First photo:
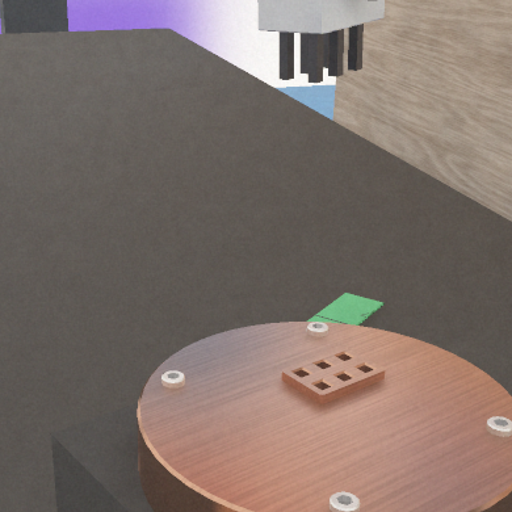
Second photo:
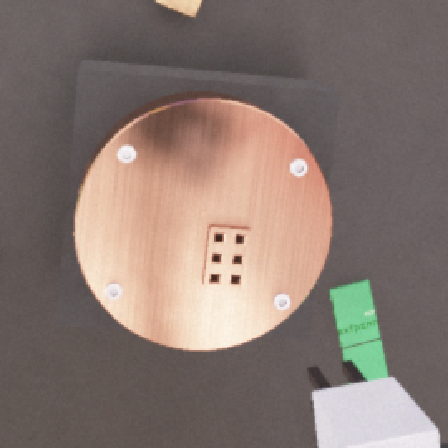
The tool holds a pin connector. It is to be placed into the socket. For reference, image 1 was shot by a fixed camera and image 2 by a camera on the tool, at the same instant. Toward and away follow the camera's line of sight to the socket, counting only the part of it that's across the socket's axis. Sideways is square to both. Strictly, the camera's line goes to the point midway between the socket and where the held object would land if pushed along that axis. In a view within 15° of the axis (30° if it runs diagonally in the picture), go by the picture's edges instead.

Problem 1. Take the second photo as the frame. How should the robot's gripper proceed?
Tilt the pin connector's rear end 3 degrees left, pivoting on its leading end. Turn it 12 degrees clockwise, as seen from its rear end. Move the pin connector 8.3 mm left and 3.2 mm to the far side. Then guide it straight in.

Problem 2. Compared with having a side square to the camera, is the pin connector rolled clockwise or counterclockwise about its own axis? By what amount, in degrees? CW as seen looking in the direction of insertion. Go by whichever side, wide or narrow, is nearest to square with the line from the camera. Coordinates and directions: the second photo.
25 degrees clockwise
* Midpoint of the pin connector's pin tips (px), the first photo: [321, 74]
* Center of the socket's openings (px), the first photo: [333, 369]
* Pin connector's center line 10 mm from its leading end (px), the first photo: [321, 29]
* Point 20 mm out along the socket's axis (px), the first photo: [339, 303]
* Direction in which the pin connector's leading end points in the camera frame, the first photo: [0.06, 0.90, 0.44]
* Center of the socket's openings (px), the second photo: [227, 259]
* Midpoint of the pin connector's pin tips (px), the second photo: [333, 402]
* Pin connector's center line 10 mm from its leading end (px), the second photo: [355, 438]
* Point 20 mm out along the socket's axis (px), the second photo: [241, 288]
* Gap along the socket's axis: 78.7 mm
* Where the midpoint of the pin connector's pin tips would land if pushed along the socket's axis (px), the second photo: [243, 242]
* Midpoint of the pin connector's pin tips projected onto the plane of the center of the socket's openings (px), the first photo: [300, 369]

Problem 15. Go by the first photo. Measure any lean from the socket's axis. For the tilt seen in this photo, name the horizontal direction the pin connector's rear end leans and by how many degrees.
Left, 3°

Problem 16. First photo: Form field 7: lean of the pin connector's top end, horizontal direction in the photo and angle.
Left, 3°
